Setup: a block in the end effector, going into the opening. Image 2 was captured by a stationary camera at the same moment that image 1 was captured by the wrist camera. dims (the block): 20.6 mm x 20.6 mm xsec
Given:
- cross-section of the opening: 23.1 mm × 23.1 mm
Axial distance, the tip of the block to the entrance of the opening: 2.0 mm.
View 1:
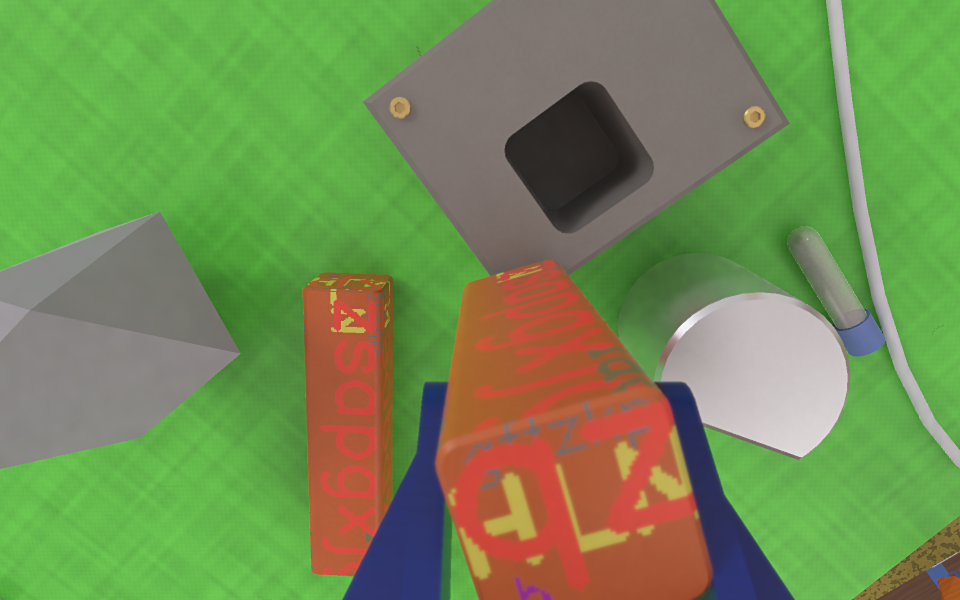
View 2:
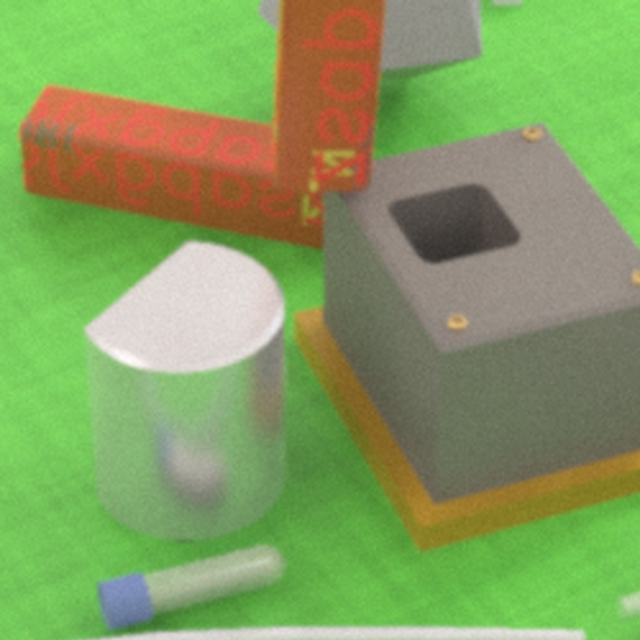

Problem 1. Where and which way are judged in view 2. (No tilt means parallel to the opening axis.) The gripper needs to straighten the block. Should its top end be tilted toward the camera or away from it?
away
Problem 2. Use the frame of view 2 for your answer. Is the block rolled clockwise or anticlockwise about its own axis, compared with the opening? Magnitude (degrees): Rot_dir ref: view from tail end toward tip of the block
clockwise, 19.4°
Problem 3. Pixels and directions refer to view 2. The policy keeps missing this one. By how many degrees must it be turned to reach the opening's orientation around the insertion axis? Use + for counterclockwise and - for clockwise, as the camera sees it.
19.4°
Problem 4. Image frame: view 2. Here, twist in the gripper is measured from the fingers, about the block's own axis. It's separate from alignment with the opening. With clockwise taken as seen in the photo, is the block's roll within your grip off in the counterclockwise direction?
Yes
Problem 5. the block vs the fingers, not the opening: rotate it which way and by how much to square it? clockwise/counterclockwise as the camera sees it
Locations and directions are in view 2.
clockwise, 16.5°
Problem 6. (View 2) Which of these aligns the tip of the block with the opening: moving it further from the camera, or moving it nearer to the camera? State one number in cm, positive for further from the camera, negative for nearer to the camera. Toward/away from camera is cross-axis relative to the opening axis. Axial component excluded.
-1.73
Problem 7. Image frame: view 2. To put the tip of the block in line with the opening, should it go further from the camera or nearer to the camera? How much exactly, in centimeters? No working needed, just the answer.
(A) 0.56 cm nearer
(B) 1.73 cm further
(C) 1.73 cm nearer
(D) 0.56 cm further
C
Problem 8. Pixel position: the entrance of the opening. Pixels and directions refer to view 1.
(579, 159)
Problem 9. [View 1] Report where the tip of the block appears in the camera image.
(522, 318)
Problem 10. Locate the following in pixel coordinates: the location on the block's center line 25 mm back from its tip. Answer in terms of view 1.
(531, 350)
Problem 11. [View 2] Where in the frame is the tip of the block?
(320, 162)
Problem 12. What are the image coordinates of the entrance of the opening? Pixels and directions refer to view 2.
(454, 222)
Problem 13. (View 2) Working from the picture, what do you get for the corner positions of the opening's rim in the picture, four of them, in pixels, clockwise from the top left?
(382, 203), (482, 180), (526, 242), (424, 266)
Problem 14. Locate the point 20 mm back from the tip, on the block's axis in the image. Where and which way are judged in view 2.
(325, 85)
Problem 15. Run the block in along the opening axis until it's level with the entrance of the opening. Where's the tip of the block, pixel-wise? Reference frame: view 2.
(320, 169)
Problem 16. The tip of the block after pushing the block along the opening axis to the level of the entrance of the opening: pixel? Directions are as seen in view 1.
(522, 315)
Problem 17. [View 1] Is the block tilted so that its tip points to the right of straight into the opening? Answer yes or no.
no
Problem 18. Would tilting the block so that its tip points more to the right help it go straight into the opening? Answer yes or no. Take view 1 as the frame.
yes
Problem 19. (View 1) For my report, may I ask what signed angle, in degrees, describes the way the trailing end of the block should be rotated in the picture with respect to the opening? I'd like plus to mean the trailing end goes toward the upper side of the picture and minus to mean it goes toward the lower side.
-3.2°
